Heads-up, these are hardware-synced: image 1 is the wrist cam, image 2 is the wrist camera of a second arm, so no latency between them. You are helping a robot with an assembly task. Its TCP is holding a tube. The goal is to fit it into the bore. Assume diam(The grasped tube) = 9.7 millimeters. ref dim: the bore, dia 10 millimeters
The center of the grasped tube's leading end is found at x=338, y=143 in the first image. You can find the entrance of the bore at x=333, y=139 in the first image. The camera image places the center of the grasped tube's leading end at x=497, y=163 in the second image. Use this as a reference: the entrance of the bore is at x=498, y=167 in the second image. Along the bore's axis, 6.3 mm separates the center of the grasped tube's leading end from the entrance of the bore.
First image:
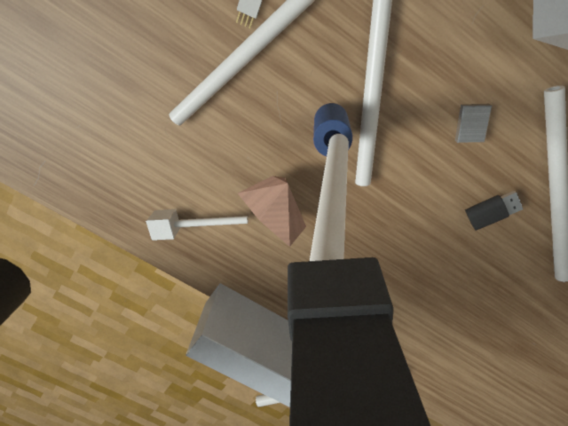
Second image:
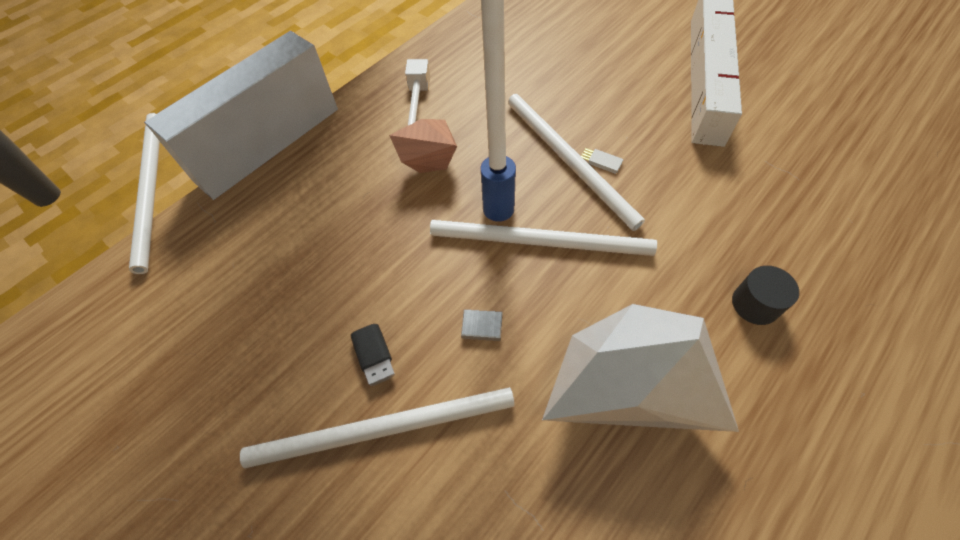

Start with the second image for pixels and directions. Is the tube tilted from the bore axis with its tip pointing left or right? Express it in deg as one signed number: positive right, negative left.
1

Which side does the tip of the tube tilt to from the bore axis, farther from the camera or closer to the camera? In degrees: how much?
5 degrees closer

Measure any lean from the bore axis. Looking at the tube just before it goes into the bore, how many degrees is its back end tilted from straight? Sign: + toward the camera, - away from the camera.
-5°

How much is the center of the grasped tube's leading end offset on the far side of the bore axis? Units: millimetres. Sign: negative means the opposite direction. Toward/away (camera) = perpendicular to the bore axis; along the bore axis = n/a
-2.7
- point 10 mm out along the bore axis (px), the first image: x=333, y=145
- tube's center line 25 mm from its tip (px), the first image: x=336, y=161
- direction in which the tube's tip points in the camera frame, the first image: [0.16, -0.49, 0.86]
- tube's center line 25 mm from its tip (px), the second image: x=496, y=128
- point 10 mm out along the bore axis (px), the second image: x=498, y=155
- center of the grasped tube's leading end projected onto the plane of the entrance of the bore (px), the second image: x=497, y=171
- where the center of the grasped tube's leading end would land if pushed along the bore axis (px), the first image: x=338, y=139

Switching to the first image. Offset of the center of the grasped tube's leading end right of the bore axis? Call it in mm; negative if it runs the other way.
2.7

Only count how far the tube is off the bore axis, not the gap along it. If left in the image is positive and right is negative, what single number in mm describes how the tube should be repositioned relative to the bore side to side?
+2.7 mm
